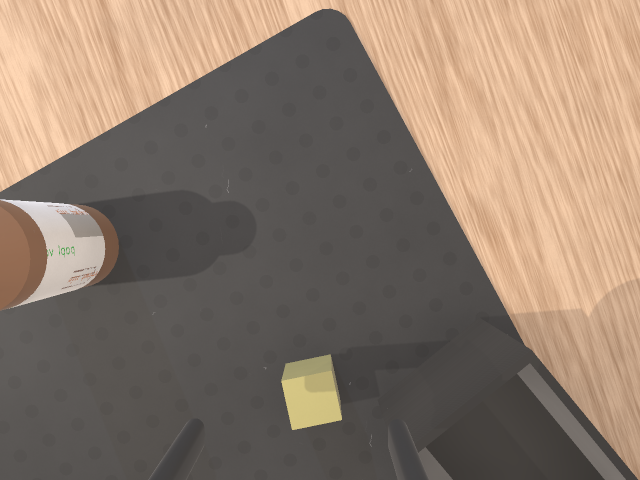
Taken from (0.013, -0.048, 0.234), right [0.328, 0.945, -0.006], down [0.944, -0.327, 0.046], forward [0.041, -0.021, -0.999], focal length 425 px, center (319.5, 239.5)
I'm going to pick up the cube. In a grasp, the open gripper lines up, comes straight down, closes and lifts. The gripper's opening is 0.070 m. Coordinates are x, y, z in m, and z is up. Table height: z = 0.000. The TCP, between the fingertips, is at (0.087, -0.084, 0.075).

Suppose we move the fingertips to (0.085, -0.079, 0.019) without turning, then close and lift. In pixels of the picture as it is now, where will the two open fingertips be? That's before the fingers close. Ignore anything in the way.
(242, 373) and (378, 373)

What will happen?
It's held firmly, and lifts cleanly.

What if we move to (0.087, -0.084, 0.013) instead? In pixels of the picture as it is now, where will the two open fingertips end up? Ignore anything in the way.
(237, 375) and (369, 375)
